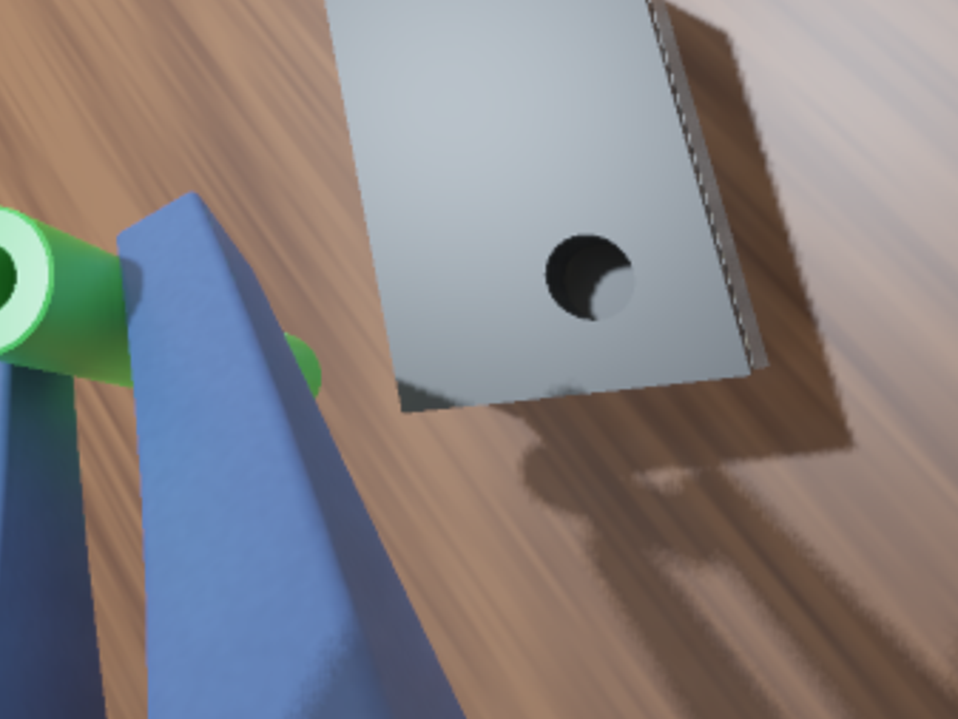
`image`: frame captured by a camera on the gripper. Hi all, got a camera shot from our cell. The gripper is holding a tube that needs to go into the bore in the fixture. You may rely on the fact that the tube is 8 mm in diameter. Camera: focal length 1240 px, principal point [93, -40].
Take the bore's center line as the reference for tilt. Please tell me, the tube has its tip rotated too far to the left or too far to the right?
Too far to the left.
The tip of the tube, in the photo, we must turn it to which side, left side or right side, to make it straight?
right
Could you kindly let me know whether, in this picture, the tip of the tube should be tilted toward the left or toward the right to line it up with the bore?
The tip should be tilted toward the right.
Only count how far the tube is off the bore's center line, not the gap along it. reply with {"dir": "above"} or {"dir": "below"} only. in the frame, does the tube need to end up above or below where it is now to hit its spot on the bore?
{"dir": "above"}
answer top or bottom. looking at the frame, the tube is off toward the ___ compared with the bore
bottom
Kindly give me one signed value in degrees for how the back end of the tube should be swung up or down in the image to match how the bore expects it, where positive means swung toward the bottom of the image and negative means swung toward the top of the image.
+6°
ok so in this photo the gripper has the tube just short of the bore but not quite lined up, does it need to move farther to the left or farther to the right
farther to the right
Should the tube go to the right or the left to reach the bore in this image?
The right
